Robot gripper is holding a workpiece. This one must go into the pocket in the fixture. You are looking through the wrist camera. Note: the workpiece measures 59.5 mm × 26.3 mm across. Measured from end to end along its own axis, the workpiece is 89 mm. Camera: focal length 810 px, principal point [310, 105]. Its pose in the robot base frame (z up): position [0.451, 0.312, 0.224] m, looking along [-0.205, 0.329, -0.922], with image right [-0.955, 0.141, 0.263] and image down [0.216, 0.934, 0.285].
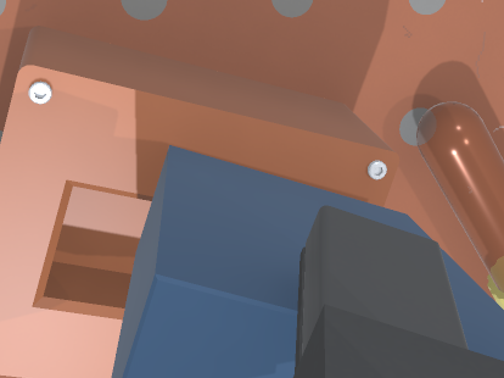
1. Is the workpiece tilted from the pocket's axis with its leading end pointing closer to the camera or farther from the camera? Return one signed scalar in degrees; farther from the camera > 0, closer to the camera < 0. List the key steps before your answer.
Leading end at [274, 231]
30 mm back along its center line: [290, 274]
If it were straight, that would be at [306, 294]
The difference has a component of 24.0 px closer to the camera
At about 4.24 px/mm, that's 24.0 / 4.24 = 5.7 mm
Its back end leans asin(5.7 / 30) = 11° that way, so its leading end points farther from the camera
Answer: 11
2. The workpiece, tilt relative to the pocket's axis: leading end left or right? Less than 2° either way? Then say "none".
Right
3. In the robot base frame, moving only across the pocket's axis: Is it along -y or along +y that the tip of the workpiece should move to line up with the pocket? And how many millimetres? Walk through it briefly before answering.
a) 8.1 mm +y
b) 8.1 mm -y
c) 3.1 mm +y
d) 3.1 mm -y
Move right ≈ -22.8 mm, along [-0.99, -0.15, 0.00]
Move farther from the camera ≈ 4.7 mm, along [-0.15, 0.99, 0.00]
y: -22.8 × -0.15 + 4.7 × 0.99 = 8.1 mm
Answer: a
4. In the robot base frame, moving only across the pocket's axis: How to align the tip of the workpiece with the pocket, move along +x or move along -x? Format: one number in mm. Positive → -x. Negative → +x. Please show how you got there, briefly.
Move right ≈ -22.8 mm, along [-0.99, -0.15, 0.00]
Move farther from the camera ≈ 4.7 mm, along [-0.15, 0.99, 0.00]
x: -22.8 × -0.99 + 4.7 × -0.15 = 21.9 mm
Answer: -21.9
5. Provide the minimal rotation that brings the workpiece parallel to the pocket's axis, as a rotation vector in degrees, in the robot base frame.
[-10, -5, 0]
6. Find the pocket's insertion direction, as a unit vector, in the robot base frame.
[0.00, 0.00, -1.00]
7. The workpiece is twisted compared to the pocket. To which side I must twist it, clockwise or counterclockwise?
Counterclockwise
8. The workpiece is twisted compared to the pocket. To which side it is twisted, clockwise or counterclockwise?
Clockwise
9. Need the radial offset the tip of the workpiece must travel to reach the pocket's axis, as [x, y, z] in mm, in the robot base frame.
[21.8, 8.0, 0.0]
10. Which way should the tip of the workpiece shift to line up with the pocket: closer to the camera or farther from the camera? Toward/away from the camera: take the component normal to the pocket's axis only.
Farther
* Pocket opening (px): [186, 267]
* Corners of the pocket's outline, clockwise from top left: [72, 189], [319, 237], [285, 336], [42, 300]
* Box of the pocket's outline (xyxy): [42, 189, 319, 336]
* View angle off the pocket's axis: 29°
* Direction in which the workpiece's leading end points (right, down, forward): [-0.15, -0.13, 0.98]
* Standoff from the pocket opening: 8.5 mm
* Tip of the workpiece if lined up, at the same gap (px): [190, 284]
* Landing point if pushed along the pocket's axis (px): [266, 217]
